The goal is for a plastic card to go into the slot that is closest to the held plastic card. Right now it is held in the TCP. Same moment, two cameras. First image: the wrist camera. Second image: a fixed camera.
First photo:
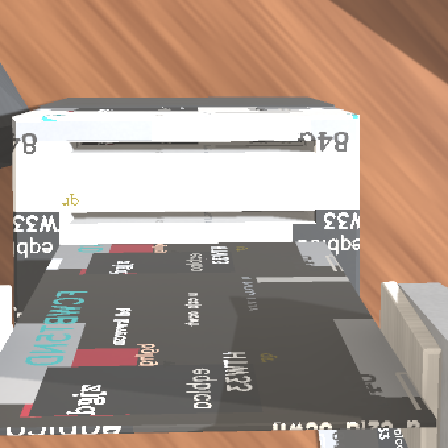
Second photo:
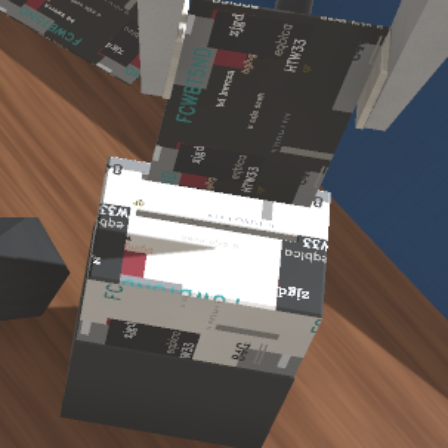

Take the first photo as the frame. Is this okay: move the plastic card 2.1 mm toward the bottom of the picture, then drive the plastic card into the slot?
Not yet. That move goes the wrong way. Swing the plastic card's tail end 2 degrees toward the top of the picture, pivoting on its tip. Move the plastic card 2.1 mm toward the top of the picture. Then slide it straight in.
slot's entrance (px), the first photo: [192, 217]
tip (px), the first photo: [193, 244]
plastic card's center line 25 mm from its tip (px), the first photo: [194, 278]
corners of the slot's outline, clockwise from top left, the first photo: [68, 212], [314, 210], [314, 222], [69, 224]
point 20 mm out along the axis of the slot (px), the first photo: [192, 233]
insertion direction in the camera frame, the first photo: [-0.04, -0.03, 1.00]
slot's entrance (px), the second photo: [216, 225]
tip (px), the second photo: [228, 193]
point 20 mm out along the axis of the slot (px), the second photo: [228, 189]
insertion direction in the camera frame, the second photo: [-0.03, 0.48, 0.88]
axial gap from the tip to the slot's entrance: 20.8 mm
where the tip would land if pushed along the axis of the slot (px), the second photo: [216, 230]
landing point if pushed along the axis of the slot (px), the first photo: [193, 226]
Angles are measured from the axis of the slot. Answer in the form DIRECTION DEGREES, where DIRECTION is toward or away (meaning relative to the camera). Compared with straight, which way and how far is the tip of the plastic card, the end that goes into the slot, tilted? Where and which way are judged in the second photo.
away 2
